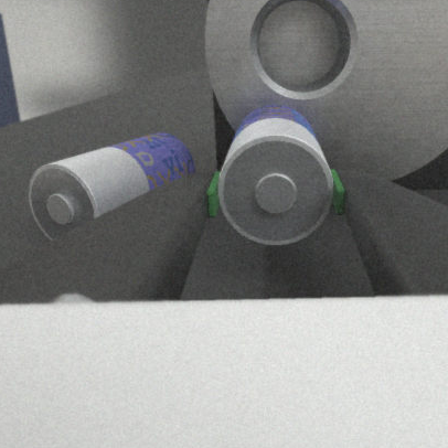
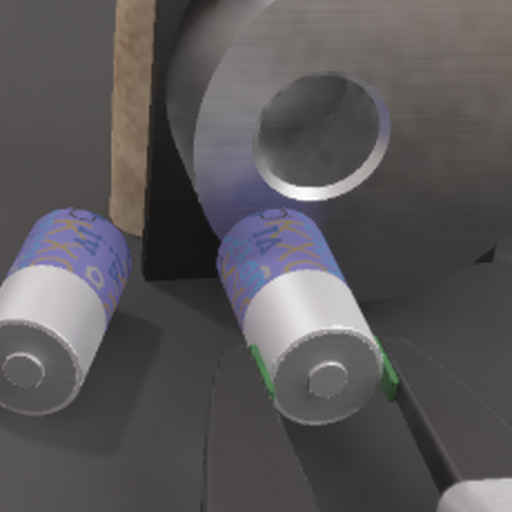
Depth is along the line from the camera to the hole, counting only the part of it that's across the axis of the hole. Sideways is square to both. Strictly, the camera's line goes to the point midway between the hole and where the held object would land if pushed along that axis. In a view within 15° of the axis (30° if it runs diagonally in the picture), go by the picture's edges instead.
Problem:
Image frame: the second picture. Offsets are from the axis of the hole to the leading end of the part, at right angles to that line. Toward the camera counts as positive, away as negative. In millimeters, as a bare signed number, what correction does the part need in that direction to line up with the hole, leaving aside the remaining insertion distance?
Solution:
23
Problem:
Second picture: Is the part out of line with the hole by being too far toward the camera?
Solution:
No
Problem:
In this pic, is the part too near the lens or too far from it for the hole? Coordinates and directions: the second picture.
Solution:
Too far
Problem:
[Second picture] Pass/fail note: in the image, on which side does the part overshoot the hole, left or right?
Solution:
Left
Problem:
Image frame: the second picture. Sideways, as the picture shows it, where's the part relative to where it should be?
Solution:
Too far left
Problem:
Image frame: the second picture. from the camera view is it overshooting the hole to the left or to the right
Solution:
to the left
